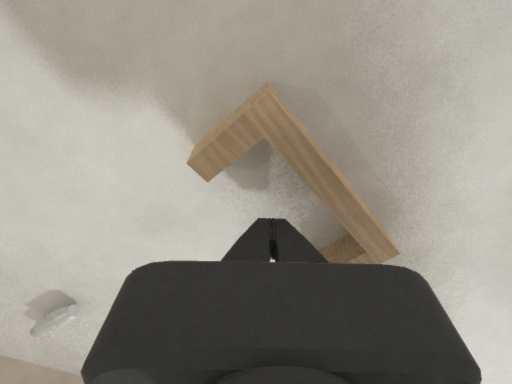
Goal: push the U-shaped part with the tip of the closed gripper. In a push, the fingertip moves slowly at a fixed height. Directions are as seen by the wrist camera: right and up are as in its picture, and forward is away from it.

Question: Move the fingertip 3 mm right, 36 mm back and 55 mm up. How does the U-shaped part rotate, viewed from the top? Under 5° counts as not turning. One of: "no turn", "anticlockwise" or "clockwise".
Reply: clockwise

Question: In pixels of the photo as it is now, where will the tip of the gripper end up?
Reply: (280, 120)

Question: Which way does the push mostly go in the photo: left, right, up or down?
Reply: up

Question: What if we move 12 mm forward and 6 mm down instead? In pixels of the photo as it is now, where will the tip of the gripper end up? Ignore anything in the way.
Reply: (269, 235)

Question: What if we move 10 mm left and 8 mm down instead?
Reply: (253, 241)

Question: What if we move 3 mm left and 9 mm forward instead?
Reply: (265, 226)

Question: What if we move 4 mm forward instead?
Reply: (270, 227)

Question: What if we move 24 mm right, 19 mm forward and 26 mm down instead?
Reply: (305, 263)
